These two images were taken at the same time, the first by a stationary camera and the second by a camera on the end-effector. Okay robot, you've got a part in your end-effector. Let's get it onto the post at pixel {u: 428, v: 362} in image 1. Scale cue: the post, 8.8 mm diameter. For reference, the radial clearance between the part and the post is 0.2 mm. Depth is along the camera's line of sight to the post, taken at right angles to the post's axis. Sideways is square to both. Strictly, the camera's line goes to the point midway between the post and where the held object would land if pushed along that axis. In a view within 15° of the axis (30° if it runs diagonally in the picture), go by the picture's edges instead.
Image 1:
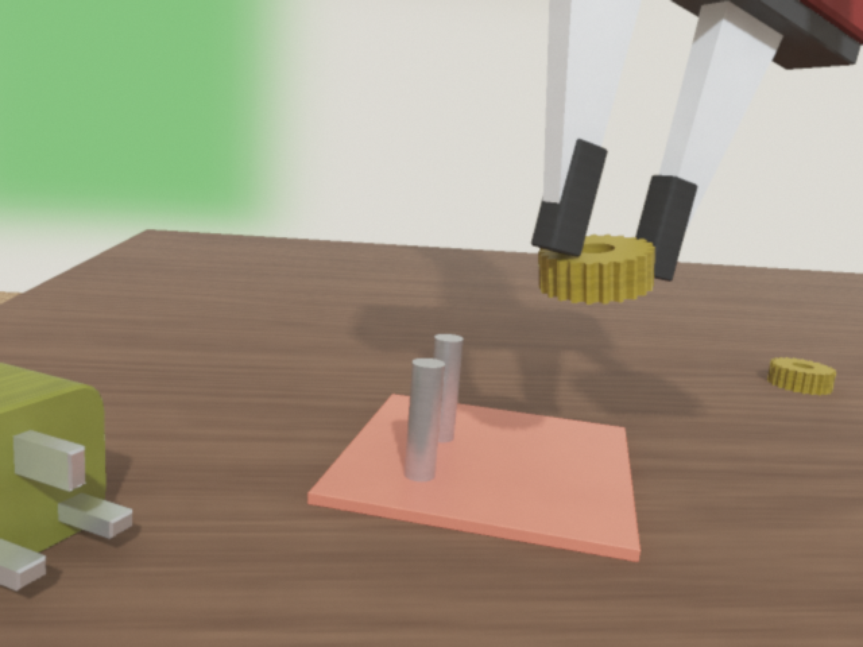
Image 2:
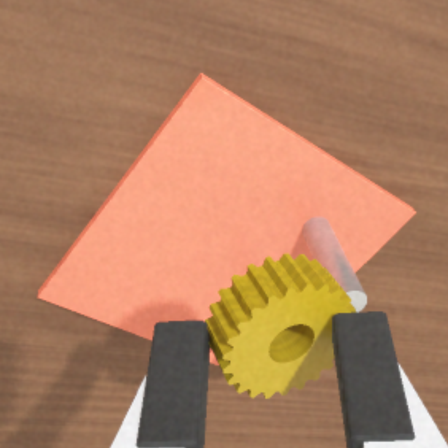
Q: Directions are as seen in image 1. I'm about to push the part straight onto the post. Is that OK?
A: No. Swing the part's tail end 8 degrees right and 8 degrees away from the camera, pivoting on its leading end. Shift the part 40 mm left and 9 mm away from the camera. Then slide it straight on.
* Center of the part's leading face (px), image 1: [595, 285]
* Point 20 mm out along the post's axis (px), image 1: [434, 289]
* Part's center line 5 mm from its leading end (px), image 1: [595, 266]
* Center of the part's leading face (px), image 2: [270, 310]
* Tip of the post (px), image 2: [351, 303]
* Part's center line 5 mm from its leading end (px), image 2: [281, 327]
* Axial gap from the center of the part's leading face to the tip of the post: 26 mm
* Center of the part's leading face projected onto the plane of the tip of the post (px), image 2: [244, 228]
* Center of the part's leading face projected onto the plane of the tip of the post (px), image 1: [581, 389]
